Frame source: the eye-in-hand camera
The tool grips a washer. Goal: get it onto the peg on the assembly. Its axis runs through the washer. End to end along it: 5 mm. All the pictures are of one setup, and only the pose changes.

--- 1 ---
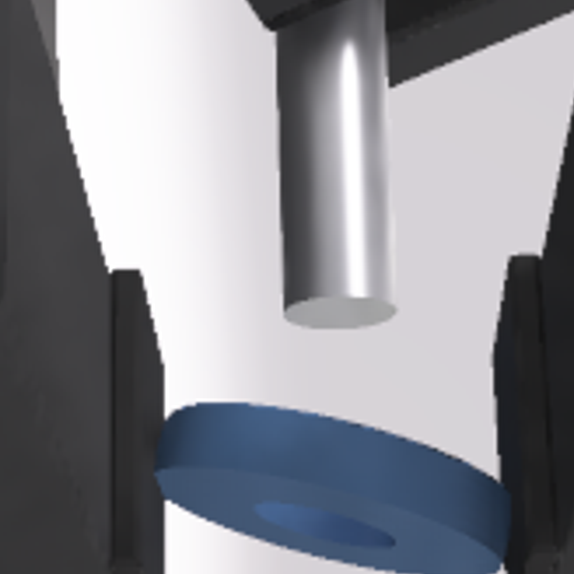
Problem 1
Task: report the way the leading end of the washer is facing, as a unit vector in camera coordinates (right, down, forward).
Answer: [0.24, -0.95, 0.20]

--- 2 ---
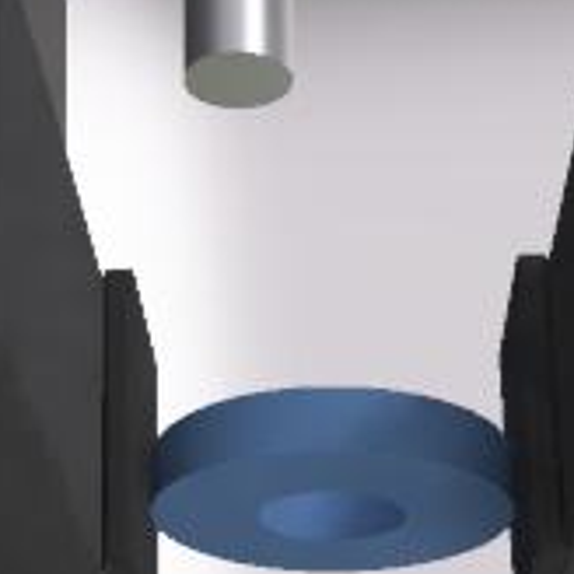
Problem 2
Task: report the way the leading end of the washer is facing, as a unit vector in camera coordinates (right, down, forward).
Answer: [0.00, -0.94, 0.34]

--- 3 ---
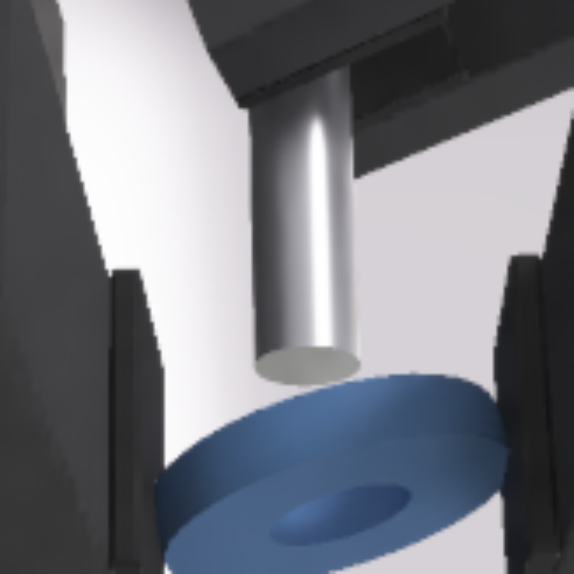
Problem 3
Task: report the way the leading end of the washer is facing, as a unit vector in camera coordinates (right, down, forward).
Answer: [-0.27, -0.91, 0.32]

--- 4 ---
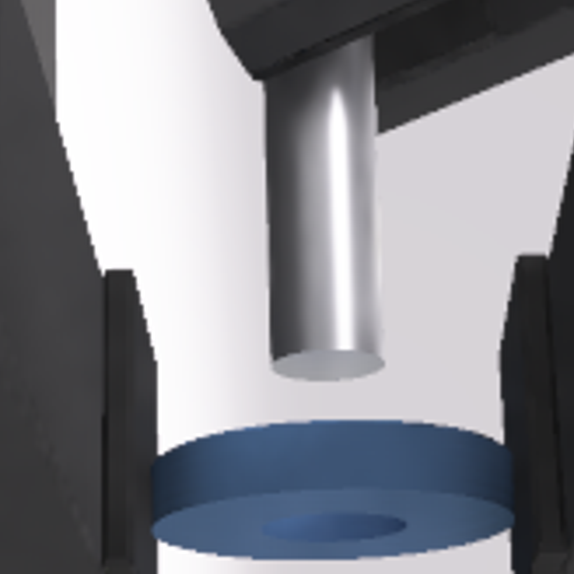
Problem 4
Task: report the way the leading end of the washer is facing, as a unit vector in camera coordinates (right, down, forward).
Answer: [-0.03, -0.98, 0.21]

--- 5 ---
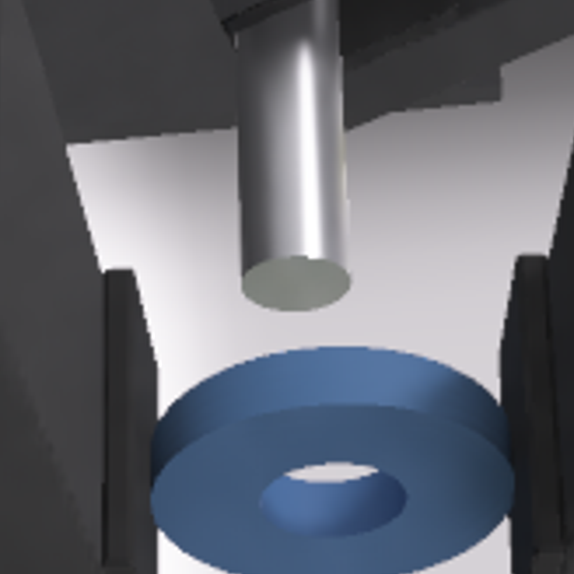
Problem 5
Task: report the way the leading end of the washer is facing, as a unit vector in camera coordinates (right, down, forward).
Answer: [-0.04, -0.87, 0.50]

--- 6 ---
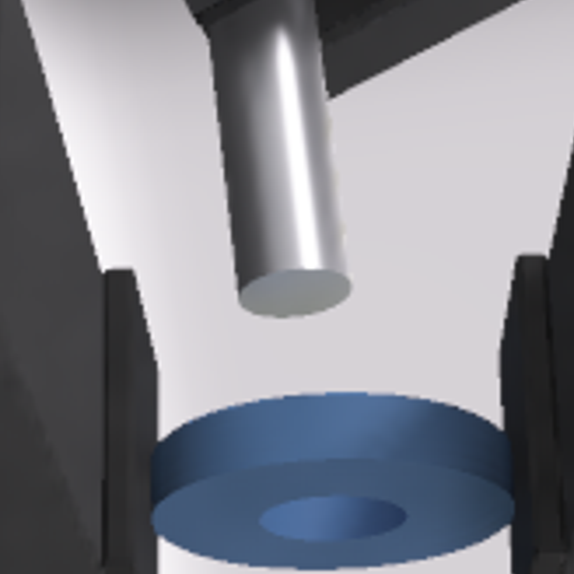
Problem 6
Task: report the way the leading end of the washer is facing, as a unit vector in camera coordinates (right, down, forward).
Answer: [-0.03, -0.95, 0.31]

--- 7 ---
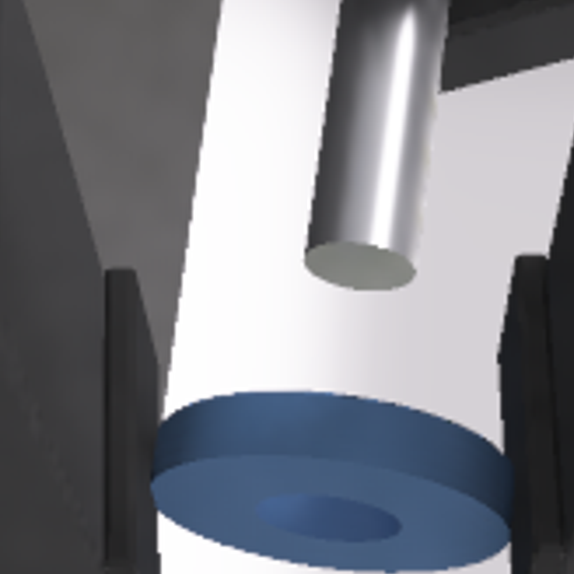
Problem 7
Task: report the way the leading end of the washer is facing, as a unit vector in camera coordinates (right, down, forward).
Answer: [0.13, -0.94, 0.30]

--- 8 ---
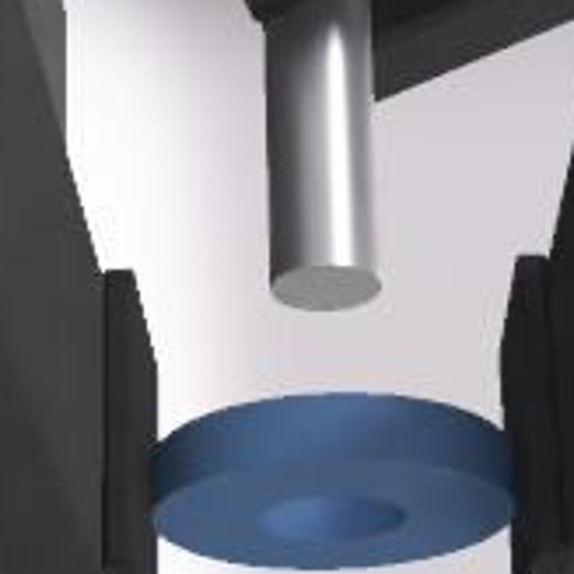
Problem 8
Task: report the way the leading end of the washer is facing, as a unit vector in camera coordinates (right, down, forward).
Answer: [-0.03, -0.95, 0.31]
